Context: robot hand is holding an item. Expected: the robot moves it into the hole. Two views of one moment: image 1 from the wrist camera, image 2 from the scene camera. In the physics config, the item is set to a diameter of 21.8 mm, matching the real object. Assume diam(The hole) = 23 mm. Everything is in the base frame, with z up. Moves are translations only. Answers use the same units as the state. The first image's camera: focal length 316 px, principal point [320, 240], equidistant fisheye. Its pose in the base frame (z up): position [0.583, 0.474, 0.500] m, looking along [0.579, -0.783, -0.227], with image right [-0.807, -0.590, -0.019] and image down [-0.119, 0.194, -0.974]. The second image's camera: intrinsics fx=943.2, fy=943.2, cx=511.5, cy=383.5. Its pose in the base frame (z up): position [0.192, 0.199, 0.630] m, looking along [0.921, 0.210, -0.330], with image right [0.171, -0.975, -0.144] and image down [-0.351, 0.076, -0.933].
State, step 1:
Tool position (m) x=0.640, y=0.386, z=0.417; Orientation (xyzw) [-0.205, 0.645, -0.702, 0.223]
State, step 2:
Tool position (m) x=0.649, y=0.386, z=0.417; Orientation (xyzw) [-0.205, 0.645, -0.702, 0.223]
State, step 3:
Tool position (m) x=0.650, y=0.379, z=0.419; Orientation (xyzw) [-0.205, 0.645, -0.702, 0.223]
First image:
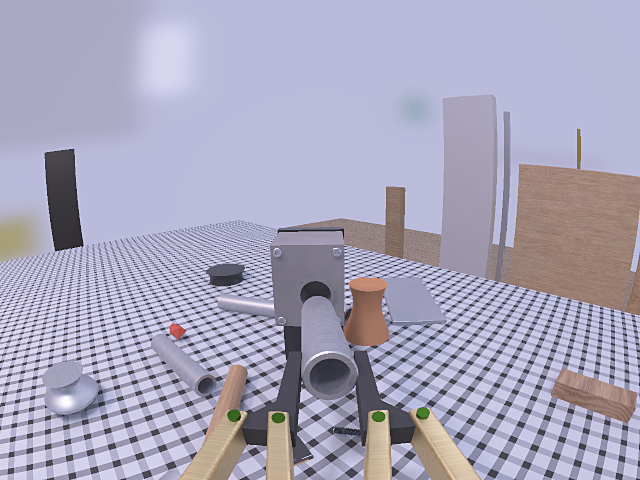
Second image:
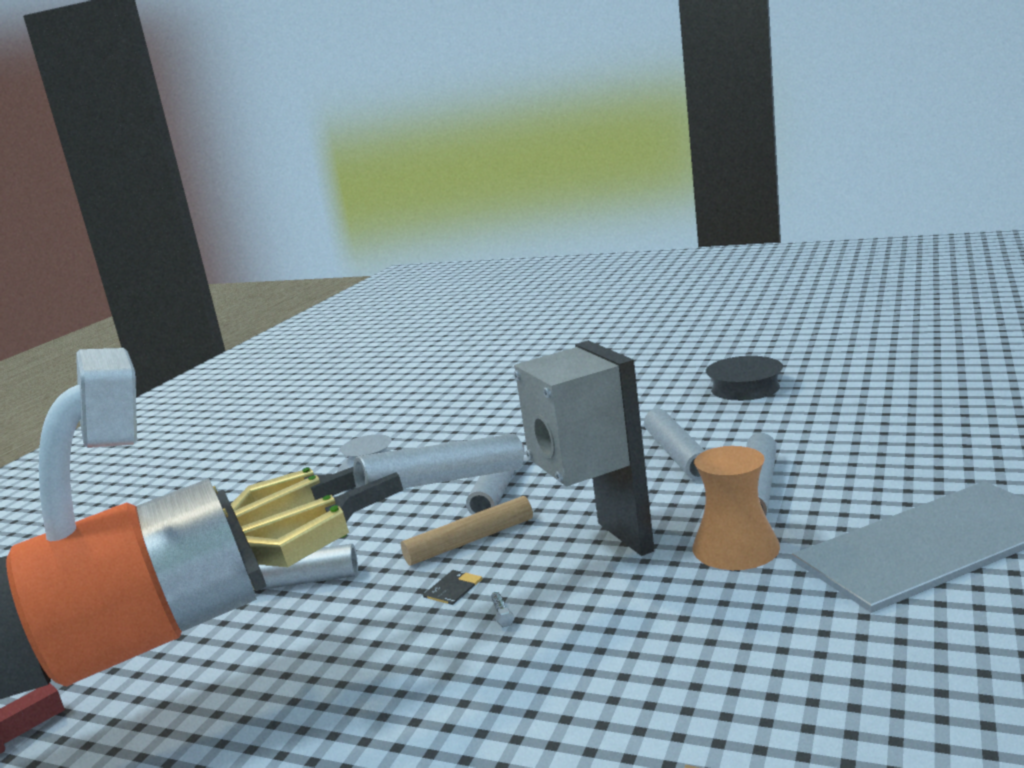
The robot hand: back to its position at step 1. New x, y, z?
x=0.640, y=0.386, z=0.417

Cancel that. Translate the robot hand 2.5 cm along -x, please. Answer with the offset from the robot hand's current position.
x=-0.025, y=0.000, z=0.000
